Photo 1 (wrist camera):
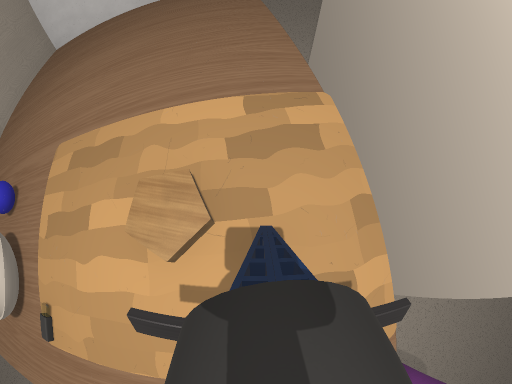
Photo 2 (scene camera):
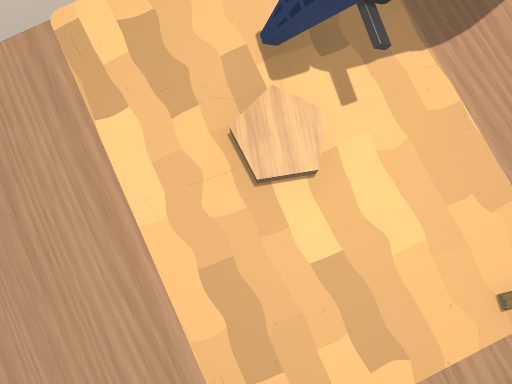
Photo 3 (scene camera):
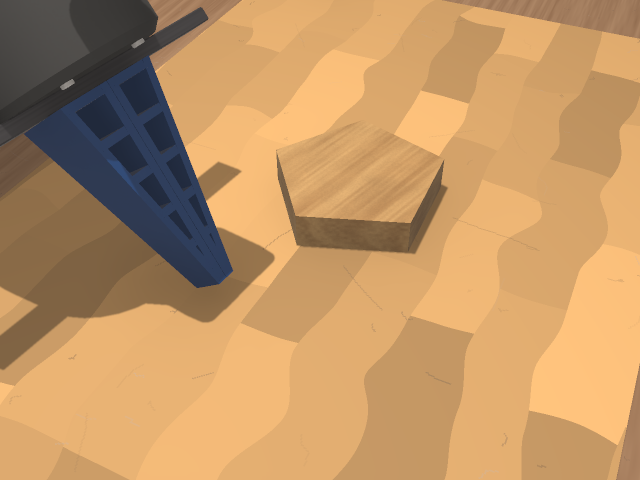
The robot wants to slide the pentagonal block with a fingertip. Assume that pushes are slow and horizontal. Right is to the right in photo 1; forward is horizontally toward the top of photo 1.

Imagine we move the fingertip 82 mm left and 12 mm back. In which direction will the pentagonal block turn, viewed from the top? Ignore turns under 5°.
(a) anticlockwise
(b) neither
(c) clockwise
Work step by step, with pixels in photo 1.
The push goes from [265, 234] to [165, 246].
In photo 1, it goes mostly left.
The center of mass is at [167, 213].
The push's line passes below the center of mass.
Pushing left, below the center of mass, turns it clockwise.
Answer: c

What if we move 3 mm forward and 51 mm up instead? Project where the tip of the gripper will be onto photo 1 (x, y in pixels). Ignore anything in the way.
[271, 215]
